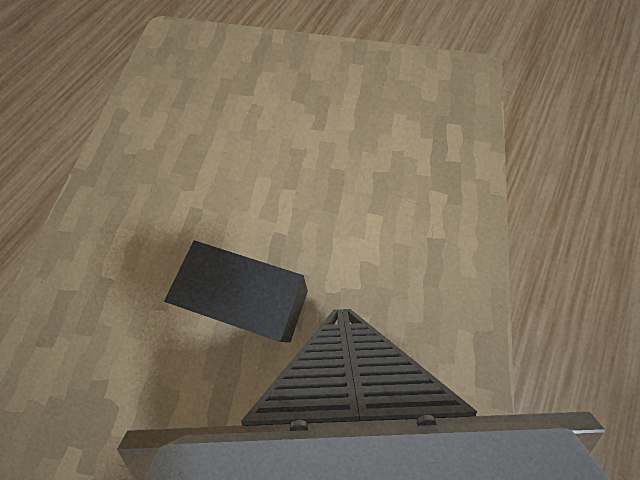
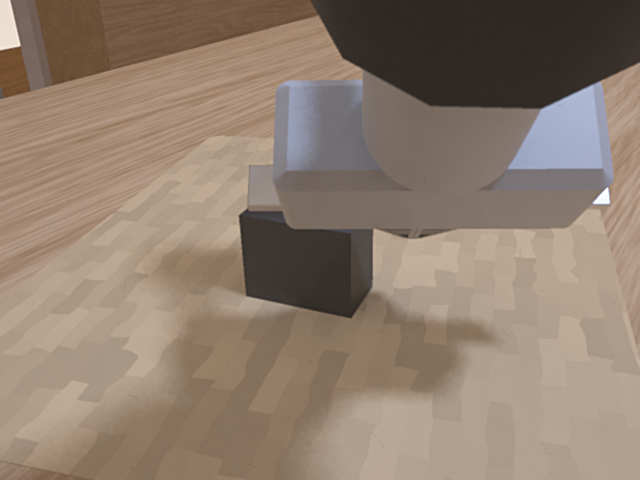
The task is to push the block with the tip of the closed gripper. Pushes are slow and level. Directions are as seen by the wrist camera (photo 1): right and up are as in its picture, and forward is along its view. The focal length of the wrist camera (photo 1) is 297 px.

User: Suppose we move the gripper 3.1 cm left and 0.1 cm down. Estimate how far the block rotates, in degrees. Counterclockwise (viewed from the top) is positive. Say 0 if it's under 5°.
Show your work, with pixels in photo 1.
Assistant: The push goes from (342, 313) to (277, 316).
In photo 1, it goes mostly left.
The center of mass is at (246, 295). Projected to the push's height, it's at (238, 290).
The push's line passes below the center of mass.
Pushing left, below the center of mass, turns it clockwise.
Answer: -12

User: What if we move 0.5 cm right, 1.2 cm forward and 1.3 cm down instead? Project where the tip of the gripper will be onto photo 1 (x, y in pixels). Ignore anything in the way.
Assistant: (350, 331)

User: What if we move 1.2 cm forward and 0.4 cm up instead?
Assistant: (340, 300)

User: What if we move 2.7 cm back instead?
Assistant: (347, 330)

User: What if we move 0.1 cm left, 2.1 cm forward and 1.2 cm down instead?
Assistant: (336, 326)

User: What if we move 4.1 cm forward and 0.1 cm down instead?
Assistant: (337, 297)
